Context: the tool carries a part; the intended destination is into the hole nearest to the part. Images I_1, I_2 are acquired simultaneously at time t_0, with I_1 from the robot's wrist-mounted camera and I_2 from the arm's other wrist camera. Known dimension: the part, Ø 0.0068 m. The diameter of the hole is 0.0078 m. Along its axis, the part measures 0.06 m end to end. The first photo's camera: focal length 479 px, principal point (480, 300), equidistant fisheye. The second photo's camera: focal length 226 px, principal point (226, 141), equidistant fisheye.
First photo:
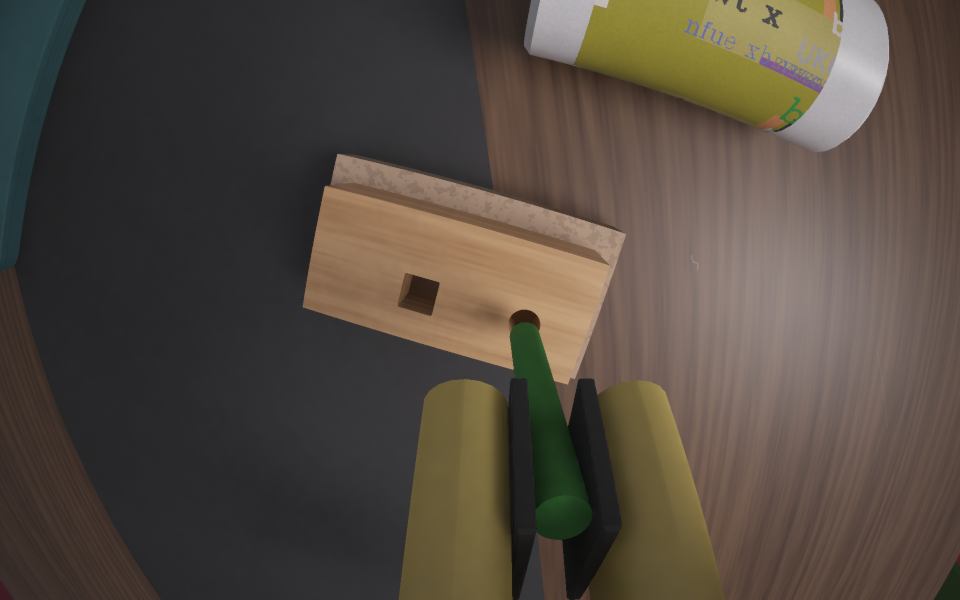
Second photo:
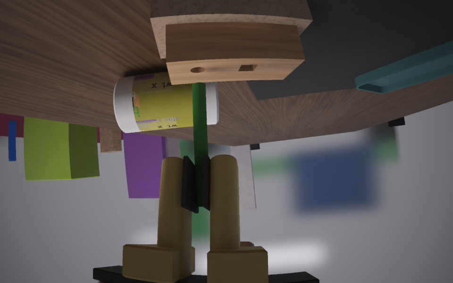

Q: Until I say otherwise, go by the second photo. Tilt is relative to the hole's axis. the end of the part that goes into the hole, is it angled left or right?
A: right
